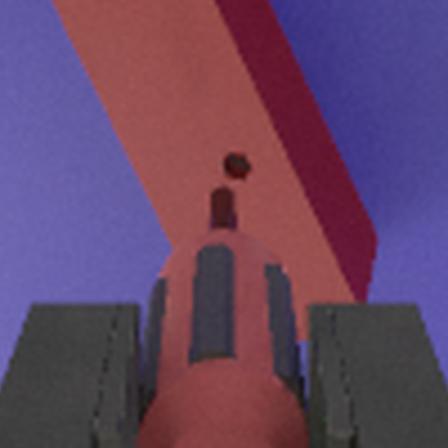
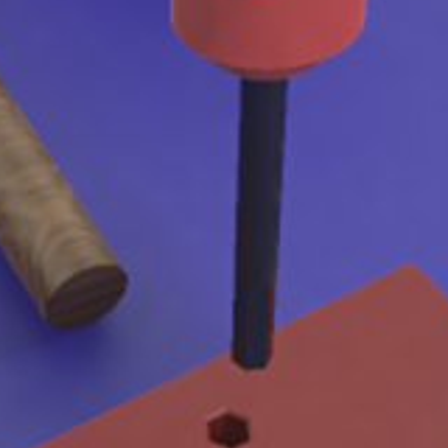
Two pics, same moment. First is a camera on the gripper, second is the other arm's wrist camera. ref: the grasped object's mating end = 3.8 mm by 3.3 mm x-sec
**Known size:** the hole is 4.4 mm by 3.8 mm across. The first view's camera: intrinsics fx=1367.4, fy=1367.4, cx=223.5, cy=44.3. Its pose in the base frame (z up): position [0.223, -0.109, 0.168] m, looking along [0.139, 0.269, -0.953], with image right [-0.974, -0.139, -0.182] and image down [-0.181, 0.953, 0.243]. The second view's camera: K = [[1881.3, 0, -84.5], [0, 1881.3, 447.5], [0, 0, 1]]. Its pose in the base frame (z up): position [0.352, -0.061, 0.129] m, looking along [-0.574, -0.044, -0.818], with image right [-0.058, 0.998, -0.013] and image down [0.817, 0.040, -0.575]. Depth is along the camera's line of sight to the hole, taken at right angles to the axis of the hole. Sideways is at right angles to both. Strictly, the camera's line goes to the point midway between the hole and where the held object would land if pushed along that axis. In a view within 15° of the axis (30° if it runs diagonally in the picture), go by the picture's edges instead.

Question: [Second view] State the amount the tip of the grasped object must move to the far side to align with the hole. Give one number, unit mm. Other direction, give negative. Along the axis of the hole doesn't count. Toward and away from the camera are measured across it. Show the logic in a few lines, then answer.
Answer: The second view: leading end at [251, 359], hole at [228, 428]
The first view: leading end at [223, 197], hole at [236, 167]
Let g be the gap along the axis, d the offset away from the second view's camera, and s the offset to the right in the second view
s ≈ 0.7 mm
In the second view it looks 6.5 mm out along the axis: 0.6 g + 0.8 d = 6.5
In the first view it looks 0.4 mm across the axis (right is positive): 0.99 d + 0.11 s = 0.4
Solving: g = 10.4 mm, d = 0.3 mm
Answer: -0.3
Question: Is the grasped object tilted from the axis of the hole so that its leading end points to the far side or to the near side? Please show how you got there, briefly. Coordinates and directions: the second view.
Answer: If it were straight, the grasped object would be seen about 39° from end-on
It's seen about 48° from end-on
Its tail end leans 48 - 39 = 9° to the far side, so its leading end points to the near side
Answer: Near side
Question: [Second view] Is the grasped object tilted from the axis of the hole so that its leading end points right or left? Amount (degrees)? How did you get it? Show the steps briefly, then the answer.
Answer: Leading end at [251, 359]
30 mm back along its center line: [264, 80]
If it were straight, that would be at [302, 122]
The difference has a component of 47.2 px left
At about 12.87 px/mm, that's 47.2 / 12.87 = 3.7 mm
Its tail end leans asin(3.7 / 30) = 7° that way, so its leading end points right
Answer: Right, 7 deg
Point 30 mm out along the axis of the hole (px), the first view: [194, 246]
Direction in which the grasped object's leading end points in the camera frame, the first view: [0.00, -0.18, 0.98]
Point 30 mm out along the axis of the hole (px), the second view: [273, 215]
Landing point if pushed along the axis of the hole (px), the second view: [236, 427]
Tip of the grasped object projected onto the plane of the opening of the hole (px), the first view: [236, 172]
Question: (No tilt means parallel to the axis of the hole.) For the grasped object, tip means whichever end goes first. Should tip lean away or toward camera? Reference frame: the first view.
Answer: toward
